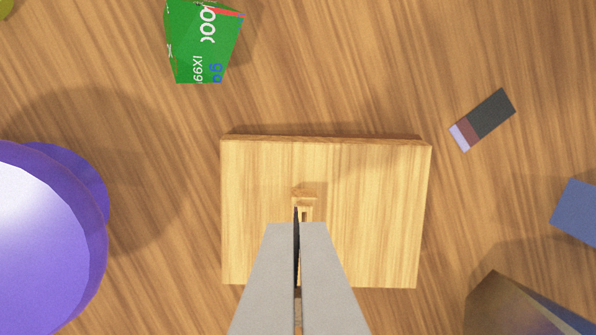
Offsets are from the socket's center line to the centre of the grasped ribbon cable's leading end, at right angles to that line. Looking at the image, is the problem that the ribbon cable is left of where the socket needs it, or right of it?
It's left of it.

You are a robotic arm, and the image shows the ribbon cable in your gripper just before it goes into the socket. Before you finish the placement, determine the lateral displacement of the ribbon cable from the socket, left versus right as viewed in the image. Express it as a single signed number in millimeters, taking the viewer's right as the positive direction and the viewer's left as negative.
-3.4 mm

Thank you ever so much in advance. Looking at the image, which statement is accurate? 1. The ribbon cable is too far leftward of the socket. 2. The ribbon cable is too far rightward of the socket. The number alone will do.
1

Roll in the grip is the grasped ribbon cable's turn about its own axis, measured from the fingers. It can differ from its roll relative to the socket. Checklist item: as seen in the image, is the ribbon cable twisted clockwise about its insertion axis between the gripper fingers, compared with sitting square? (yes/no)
Yes

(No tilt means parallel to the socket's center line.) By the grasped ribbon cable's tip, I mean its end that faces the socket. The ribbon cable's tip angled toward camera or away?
away

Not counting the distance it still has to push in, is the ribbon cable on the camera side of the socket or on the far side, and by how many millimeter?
On the camera side, 11.6 mm.

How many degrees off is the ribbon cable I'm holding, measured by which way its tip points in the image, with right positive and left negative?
-2°

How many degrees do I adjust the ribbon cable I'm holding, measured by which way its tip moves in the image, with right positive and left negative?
2°
